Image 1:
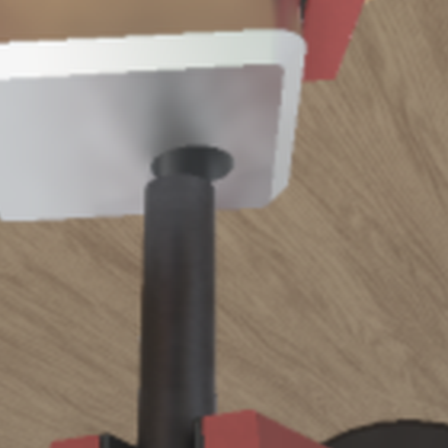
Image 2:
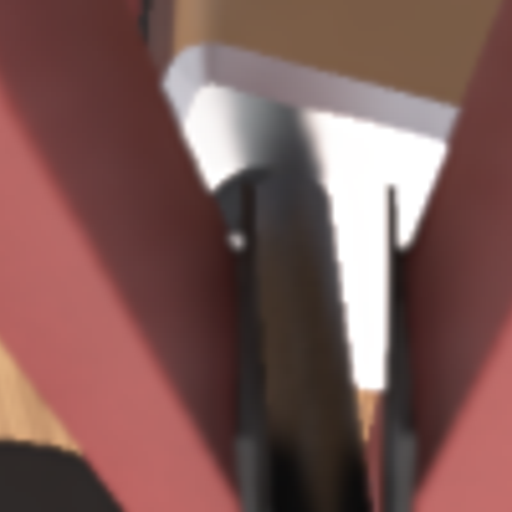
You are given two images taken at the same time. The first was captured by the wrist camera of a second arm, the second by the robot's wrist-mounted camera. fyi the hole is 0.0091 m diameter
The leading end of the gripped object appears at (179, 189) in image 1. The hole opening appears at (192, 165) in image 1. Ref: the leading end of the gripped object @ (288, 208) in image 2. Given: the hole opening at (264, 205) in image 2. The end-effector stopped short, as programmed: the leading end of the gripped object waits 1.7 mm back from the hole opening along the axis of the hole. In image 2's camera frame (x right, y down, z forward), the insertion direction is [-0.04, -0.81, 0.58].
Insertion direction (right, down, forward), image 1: [-0.05, -0.80, 0.60]
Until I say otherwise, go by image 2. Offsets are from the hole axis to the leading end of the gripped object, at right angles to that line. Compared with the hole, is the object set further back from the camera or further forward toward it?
Further forward
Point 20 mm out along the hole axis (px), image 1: (205, 352)
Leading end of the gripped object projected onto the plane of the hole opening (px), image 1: (179, 175)
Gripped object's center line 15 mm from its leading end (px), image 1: (178, 328)
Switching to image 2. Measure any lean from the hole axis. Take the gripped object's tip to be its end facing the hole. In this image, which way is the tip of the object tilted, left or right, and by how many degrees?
Left, 4 degrees
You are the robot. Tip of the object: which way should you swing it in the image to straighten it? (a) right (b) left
a
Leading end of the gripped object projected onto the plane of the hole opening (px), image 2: (288, 193)
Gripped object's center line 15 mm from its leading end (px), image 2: (303, 344)
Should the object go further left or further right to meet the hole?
left
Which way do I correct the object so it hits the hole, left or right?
left
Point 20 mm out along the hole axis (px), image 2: (264, 389)
